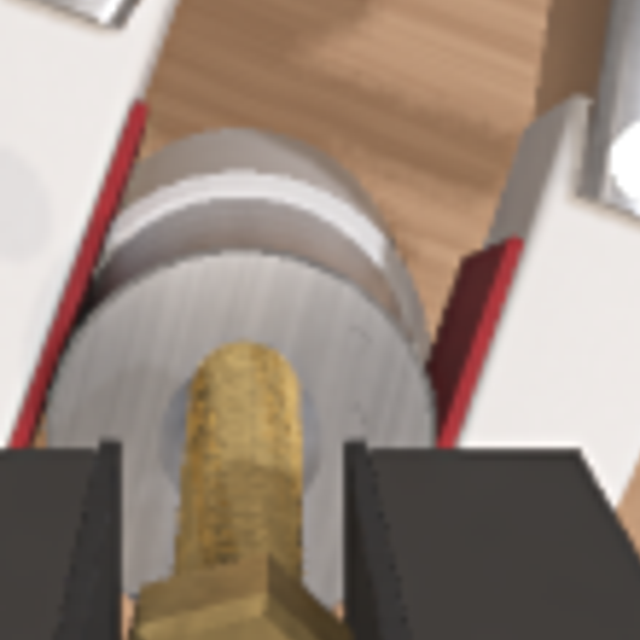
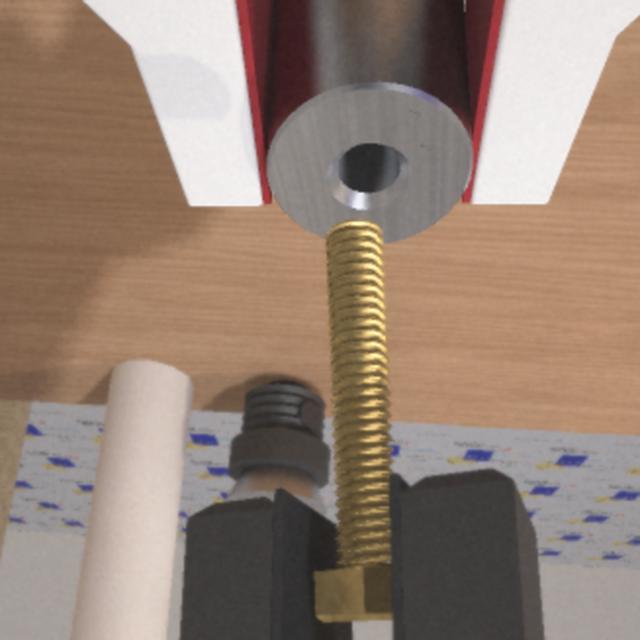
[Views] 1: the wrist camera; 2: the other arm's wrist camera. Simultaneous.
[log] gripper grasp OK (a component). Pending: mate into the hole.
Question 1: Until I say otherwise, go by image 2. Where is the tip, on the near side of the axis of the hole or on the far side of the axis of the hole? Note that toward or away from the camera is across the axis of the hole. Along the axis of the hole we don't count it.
Near side

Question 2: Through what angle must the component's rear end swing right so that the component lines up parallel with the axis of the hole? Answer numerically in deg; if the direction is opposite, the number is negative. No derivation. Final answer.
-2.0

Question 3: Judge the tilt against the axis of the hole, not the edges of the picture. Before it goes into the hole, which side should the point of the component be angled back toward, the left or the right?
It should be angled back toward the right.

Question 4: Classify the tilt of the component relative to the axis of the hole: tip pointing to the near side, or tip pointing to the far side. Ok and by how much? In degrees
8.7 degrees to the near side

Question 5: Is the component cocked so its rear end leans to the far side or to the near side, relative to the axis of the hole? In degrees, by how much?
8.7 degrees to the far side

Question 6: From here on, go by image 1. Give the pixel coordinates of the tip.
(244, 390)

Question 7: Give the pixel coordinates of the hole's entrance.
(241, 442)

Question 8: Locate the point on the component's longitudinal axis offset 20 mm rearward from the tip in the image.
(239, 537)

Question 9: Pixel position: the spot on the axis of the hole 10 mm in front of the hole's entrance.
(242, 480)

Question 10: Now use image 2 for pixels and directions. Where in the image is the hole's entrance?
(368, 178)

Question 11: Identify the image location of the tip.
(354, 234)

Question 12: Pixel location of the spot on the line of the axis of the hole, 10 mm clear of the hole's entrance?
(369, 254)

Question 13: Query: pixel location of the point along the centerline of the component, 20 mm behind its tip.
(362, 428)

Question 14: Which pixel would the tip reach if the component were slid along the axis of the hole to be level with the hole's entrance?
(354, 141)

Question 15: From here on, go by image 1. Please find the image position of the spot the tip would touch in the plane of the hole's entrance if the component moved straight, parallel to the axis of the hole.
(243, 352)

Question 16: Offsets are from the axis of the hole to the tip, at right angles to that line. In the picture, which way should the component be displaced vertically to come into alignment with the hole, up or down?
Down

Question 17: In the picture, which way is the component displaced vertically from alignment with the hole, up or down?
Up
